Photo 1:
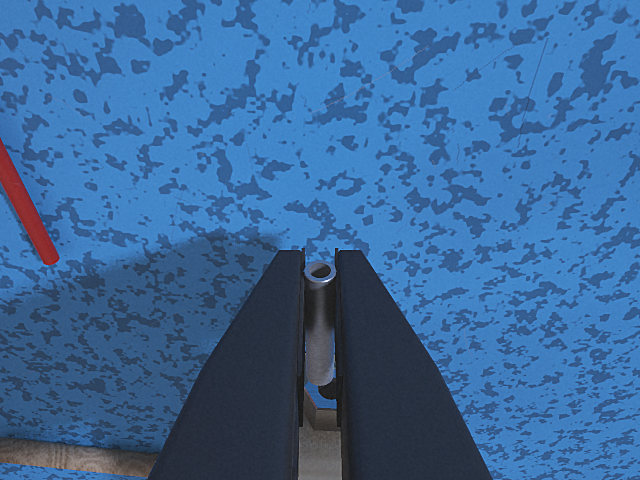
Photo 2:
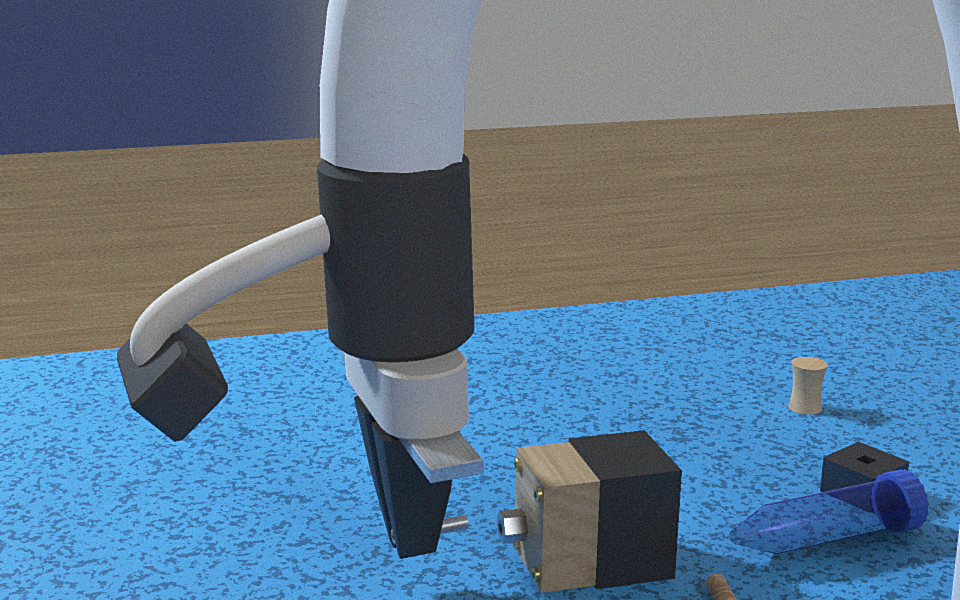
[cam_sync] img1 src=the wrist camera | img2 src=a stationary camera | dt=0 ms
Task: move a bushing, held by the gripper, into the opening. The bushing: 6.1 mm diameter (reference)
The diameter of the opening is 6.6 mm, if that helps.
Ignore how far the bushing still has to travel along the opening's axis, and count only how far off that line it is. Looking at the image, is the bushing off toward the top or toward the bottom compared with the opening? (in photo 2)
It's off toward the top of the image.

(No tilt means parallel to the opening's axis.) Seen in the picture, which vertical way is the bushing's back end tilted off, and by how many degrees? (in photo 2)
Down, 4°

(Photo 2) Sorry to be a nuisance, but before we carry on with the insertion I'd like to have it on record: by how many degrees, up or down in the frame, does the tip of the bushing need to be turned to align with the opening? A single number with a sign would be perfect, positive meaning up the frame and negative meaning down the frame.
-4°

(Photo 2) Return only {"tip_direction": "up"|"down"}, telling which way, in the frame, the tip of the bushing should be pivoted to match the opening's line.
{"tip_direction": "down"}

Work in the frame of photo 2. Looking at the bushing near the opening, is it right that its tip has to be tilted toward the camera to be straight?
Yes

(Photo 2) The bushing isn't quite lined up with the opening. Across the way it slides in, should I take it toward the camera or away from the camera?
away

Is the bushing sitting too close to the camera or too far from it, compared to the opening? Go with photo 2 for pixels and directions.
Too close
